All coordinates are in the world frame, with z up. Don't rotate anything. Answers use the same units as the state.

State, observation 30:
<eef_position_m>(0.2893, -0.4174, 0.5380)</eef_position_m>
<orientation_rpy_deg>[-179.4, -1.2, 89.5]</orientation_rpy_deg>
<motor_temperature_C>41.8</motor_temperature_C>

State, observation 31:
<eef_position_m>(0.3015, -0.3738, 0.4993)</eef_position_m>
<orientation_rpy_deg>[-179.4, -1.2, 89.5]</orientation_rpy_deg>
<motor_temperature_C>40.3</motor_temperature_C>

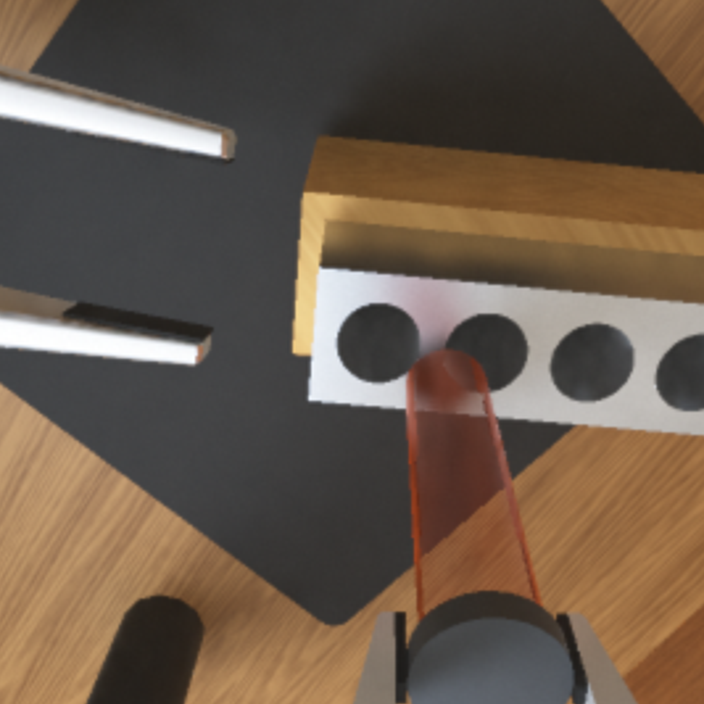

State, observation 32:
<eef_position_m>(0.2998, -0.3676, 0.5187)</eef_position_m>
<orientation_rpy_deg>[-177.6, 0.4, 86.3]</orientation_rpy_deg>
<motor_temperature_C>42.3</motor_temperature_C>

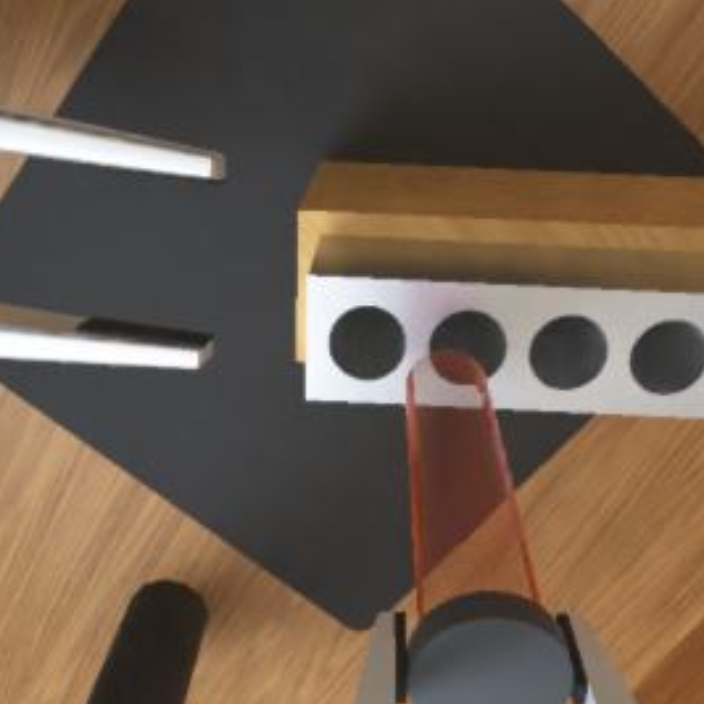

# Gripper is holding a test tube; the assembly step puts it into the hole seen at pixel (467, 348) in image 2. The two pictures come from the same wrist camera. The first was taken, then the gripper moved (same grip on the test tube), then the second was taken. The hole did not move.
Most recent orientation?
[-177.6, 0.4, 86.3]
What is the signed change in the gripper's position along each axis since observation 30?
(0.0105, 0.0498, -0.0193)
